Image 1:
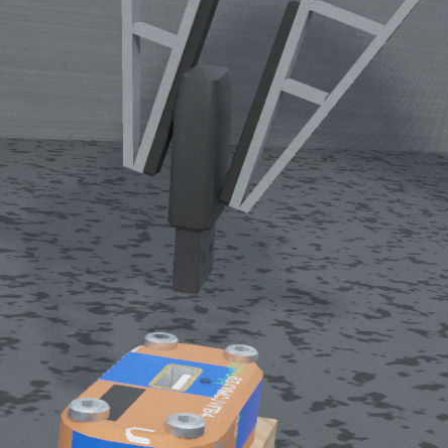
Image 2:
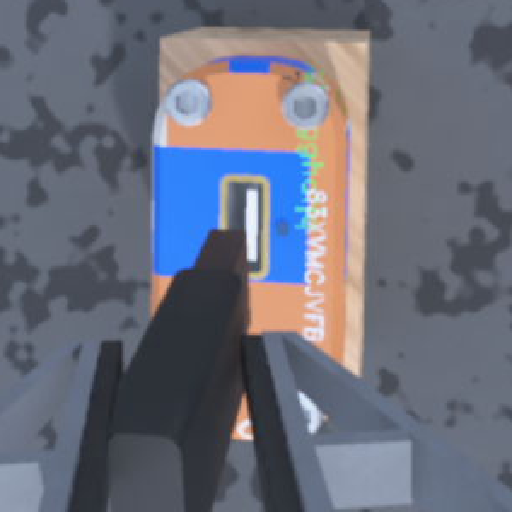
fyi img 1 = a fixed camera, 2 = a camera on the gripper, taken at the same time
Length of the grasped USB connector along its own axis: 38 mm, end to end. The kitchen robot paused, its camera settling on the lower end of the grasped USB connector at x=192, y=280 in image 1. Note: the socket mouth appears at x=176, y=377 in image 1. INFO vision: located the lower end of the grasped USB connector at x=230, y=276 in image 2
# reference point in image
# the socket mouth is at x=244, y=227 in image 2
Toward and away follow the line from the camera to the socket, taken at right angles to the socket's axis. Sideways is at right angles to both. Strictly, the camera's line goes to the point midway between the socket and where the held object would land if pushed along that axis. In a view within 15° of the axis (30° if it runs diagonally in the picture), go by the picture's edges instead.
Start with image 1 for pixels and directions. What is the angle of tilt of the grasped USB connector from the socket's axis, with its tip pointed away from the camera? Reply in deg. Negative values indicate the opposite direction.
8.4
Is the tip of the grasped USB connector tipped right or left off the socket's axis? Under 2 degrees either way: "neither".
right
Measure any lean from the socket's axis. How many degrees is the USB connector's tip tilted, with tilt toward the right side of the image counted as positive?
2.5°
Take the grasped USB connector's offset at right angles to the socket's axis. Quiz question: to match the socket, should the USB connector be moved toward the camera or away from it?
Away from it
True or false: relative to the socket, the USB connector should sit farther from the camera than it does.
True
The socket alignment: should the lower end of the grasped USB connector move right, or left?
left
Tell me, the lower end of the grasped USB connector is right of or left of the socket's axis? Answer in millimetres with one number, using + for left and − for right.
-0.9
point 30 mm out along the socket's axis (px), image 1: x=195, y=215
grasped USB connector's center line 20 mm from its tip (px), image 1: x=199, y=173
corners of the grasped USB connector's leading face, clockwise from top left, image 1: x=188, y=267, x=212, y=270, x=197, y=295, x=171, y=291
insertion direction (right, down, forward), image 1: [-0.14, 0.98, 0.16]
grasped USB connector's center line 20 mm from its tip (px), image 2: x=194, y=371
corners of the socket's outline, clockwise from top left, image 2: x=226, y=180, x=263, y=182, x=261, y=273, x=225, y=271
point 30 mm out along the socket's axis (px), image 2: x=201, y=301
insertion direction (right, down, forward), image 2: [0.13, -0.06, 0.99]
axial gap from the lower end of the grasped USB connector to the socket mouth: 18.4 mm
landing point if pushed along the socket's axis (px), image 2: x=252, y=234
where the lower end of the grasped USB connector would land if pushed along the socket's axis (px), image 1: x=181, y=379
